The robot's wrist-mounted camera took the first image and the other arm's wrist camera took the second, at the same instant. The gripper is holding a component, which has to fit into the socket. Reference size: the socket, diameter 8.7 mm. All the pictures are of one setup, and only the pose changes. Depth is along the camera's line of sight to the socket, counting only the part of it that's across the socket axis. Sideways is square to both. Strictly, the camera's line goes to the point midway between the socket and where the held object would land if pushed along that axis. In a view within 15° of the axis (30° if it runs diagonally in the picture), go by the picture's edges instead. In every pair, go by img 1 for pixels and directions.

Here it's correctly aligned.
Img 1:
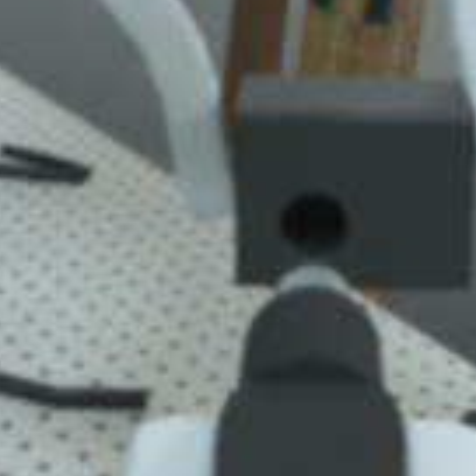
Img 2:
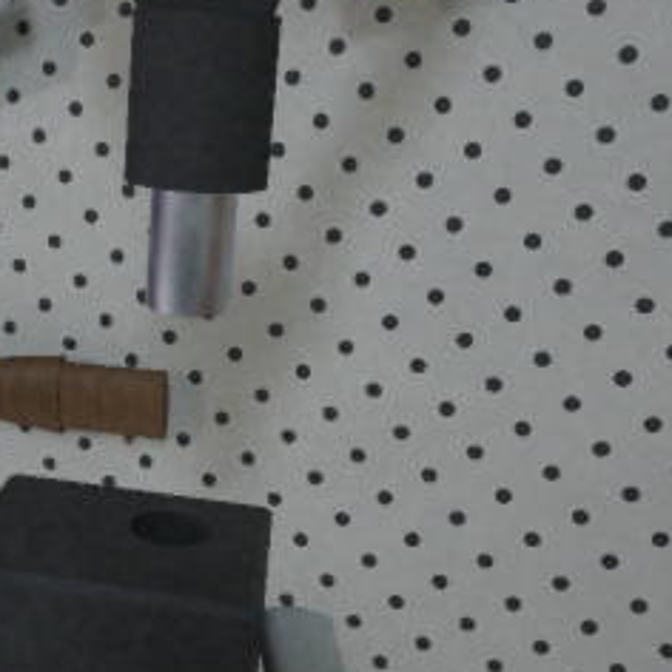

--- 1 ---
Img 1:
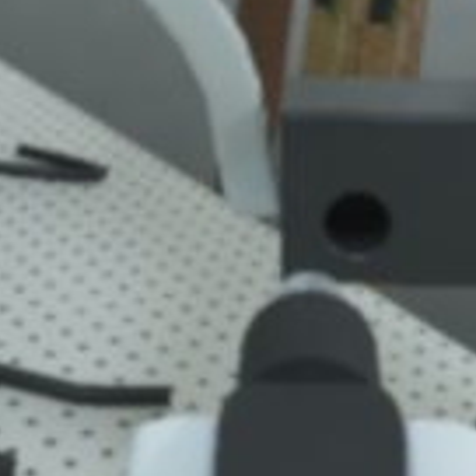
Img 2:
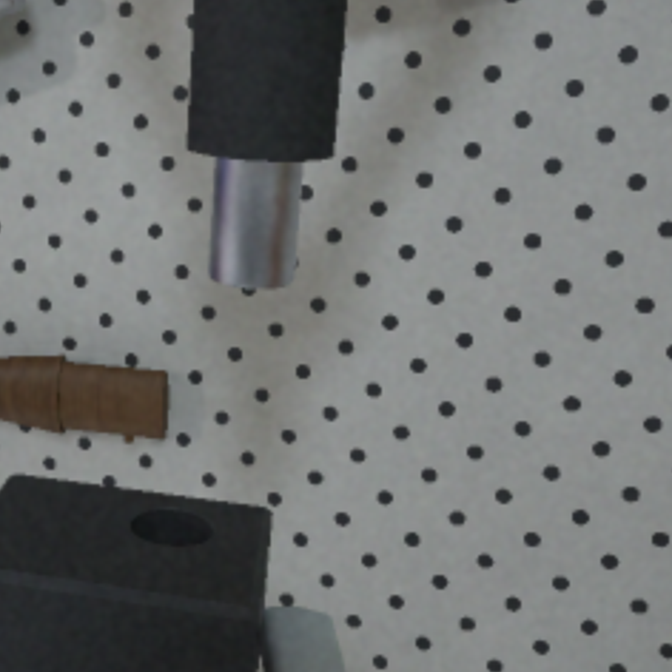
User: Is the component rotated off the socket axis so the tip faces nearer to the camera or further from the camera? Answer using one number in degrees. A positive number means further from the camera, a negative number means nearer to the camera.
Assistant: 1
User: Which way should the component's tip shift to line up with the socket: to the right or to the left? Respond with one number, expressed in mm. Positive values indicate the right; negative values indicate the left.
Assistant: 6
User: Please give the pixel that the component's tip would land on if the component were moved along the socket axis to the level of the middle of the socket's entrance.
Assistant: (310, 223)

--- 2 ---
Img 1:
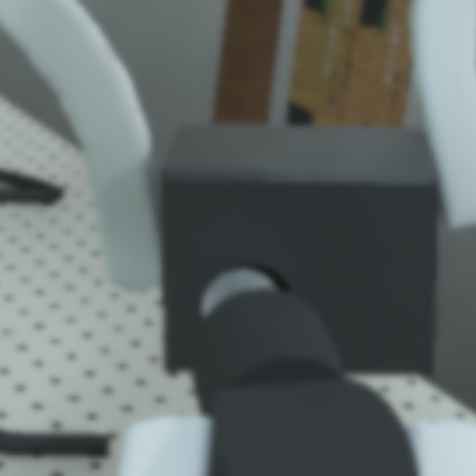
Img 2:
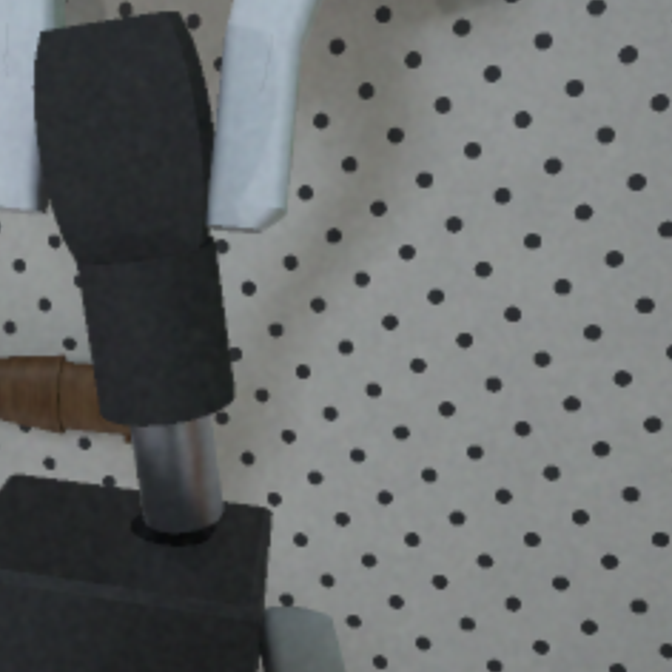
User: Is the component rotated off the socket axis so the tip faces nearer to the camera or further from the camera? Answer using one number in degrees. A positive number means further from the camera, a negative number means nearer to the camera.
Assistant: 2
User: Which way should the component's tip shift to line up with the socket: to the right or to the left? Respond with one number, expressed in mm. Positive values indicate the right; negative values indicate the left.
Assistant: 1
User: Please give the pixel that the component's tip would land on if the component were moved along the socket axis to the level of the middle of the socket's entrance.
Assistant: (241, 300)

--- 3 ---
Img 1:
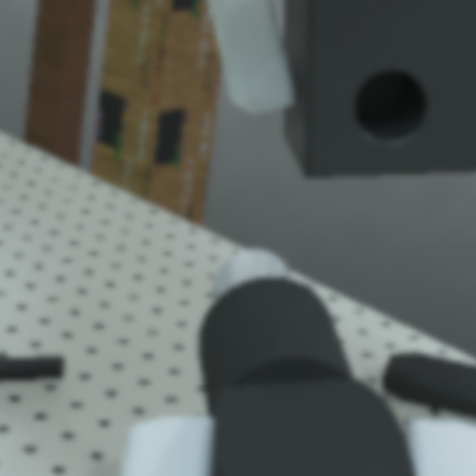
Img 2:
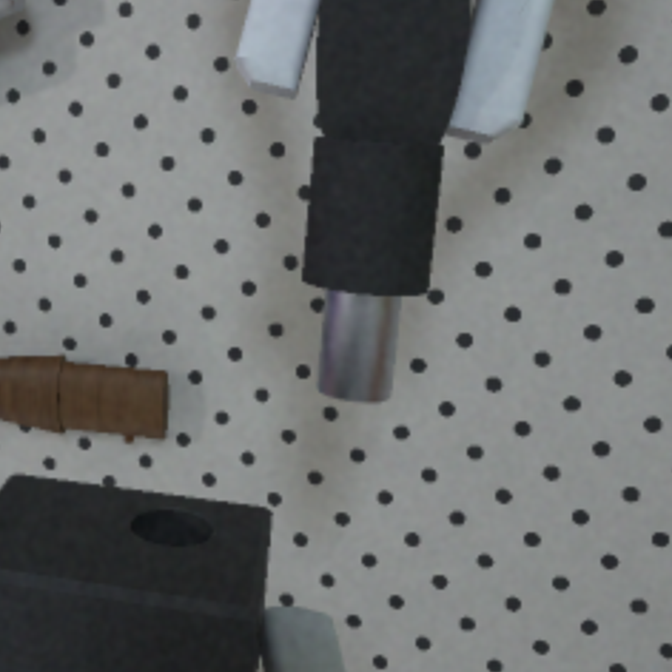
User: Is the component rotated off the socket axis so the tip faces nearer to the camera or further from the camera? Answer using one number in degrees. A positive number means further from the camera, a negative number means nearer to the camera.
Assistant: -3
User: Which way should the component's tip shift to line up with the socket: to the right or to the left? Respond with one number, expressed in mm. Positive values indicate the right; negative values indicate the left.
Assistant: 23
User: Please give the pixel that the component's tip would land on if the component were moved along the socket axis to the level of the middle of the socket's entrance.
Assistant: (240, 246)

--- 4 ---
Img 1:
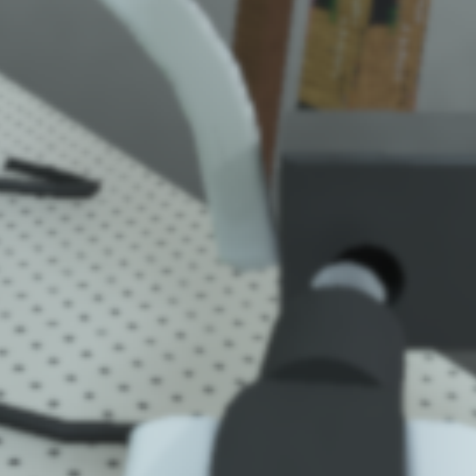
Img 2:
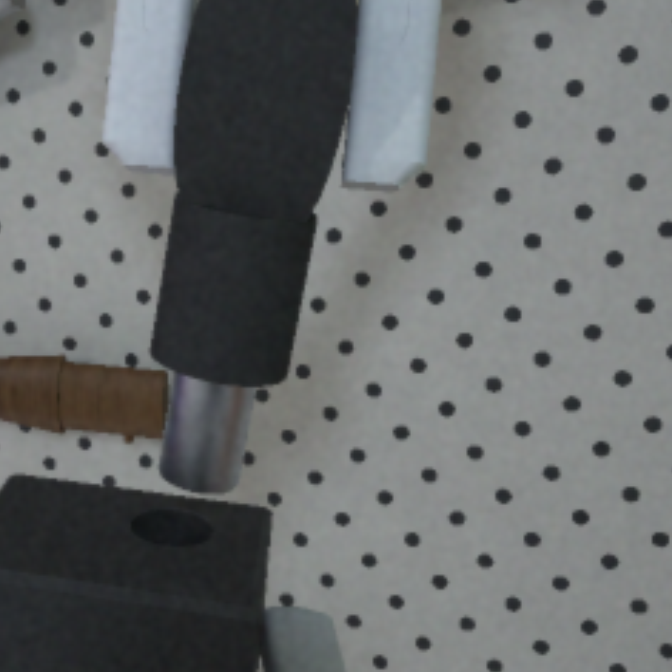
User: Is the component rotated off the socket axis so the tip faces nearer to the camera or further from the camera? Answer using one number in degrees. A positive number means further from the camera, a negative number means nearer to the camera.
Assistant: 0
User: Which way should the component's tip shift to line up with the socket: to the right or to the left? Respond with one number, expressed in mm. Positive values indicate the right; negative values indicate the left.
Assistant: 2
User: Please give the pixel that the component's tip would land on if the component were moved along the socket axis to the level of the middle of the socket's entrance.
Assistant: (345, 278)

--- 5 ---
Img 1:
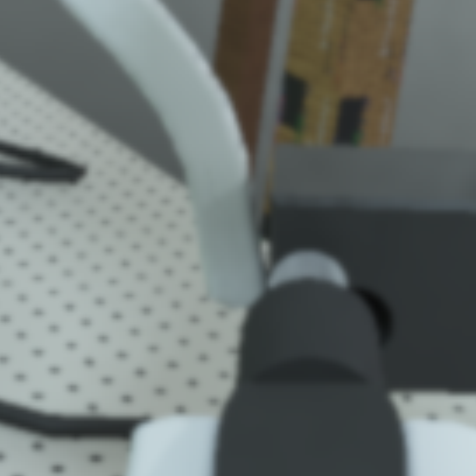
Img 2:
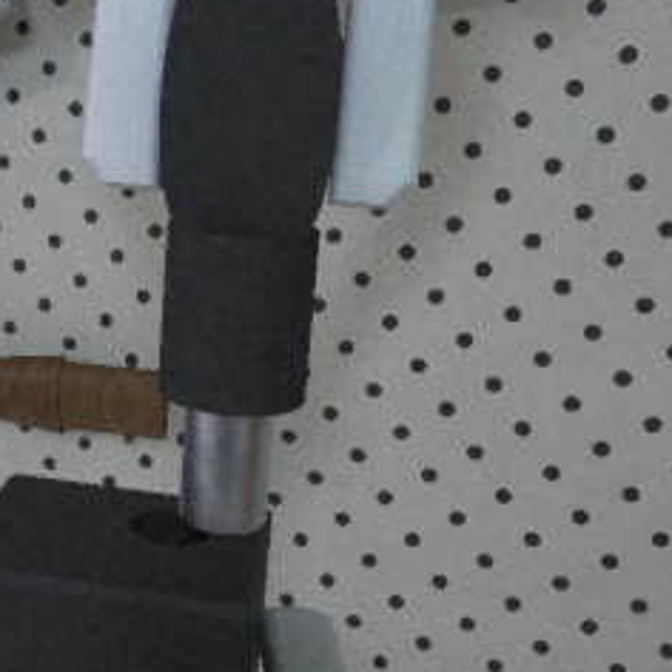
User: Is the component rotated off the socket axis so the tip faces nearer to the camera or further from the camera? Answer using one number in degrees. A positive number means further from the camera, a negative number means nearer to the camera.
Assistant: -2
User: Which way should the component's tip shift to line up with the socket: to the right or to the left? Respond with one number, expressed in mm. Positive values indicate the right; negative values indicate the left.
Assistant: 5
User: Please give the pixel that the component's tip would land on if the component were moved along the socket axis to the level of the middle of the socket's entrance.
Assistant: (307, 268)
